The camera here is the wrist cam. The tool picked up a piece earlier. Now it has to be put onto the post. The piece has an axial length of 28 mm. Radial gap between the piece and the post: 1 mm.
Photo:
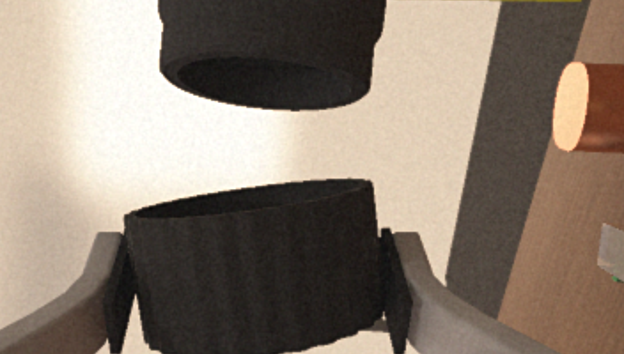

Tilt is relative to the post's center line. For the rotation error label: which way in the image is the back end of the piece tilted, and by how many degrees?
Right, 13°

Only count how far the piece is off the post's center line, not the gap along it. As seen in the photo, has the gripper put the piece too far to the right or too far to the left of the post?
It has put it too far to the left.

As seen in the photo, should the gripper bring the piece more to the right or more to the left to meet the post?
It should bring it more to the right.

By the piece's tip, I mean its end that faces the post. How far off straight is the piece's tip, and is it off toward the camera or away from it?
12°, toward the camera

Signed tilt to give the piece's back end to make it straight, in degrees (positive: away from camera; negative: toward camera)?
-12°

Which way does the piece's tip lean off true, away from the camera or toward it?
Toward

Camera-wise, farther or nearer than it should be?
Nearer

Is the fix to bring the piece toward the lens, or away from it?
Away from the lens, 3.5 mm.

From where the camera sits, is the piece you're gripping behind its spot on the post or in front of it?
In front
